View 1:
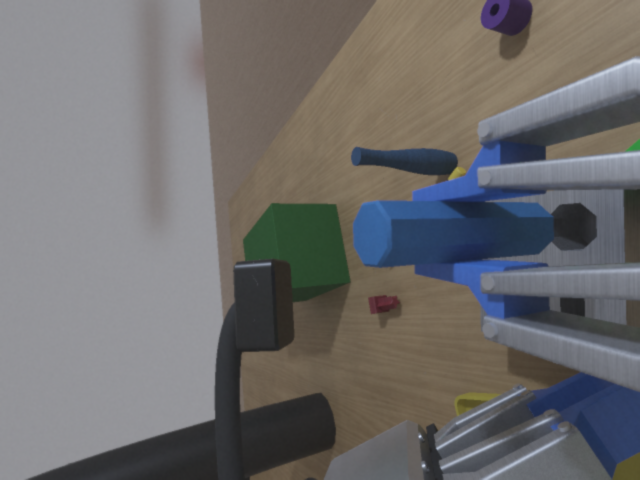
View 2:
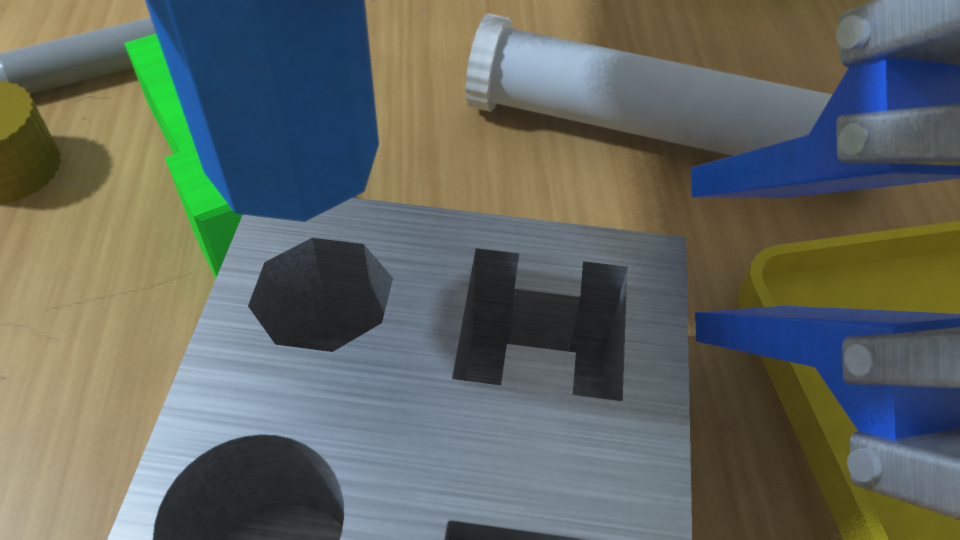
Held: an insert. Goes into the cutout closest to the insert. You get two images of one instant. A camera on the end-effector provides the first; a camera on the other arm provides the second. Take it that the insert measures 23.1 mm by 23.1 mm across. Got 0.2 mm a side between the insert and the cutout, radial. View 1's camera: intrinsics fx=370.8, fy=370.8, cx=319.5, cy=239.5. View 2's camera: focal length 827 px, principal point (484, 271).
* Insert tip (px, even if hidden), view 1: (529, 228)
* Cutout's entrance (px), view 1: (570, 227)
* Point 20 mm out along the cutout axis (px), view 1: (544, 228)
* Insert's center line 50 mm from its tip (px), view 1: (448, 231)
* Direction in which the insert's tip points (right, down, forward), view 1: [0.90, -0.04, 0.44]
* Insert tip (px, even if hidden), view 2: (294, 163)
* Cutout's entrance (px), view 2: (321, 291)
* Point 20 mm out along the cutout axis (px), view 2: (305, 216)
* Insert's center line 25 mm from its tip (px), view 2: (262, 15)
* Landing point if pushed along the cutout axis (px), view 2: (322, 291)
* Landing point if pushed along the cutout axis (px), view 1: (570, 227)
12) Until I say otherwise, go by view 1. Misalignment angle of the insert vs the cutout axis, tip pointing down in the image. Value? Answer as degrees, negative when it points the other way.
0
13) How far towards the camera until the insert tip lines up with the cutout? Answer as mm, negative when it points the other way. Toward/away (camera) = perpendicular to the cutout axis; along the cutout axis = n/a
0
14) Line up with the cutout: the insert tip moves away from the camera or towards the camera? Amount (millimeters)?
0 mm
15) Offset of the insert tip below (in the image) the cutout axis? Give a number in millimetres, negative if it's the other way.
0
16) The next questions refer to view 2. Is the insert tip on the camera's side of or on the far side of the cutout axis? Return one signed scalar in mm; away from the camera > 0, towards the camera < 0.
0
